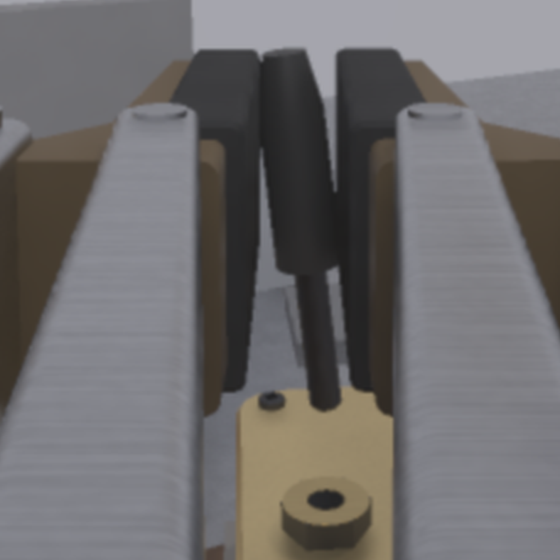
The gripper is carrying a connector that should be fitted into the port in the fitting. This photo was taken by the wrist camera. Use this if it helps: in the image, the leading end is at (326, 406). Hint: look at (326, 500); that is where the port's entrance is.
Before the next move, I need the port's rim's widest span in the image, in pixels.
39 px

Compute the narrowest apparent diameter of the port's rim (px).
21 px

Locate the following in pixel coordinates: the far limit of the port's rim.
(325, 489)

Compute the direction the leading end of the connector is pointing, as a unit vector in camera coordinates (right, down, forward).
[0.12, 0.99, 0.11]

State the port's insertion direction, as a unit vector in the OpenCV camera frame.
[0.03, 0.99, 0.11]

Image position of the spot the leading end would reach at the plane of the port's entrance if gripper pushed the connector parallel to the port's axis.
(328, 500)

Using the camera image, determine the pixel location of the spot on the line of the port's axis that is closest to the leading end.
(323, 406)

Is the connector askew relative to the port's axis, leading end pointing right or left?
right

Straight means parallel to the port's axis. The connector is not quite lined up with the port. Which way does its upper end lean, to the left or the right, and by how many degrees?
To the left, 5.1°

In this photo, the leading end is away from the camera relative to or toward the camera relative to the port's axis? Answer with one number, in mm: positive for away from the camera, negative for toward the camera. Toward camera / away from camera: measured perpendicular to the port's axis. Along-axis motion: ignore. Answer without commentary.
-0.1

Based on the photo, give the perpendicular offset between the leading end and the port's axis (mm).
0.3 mm
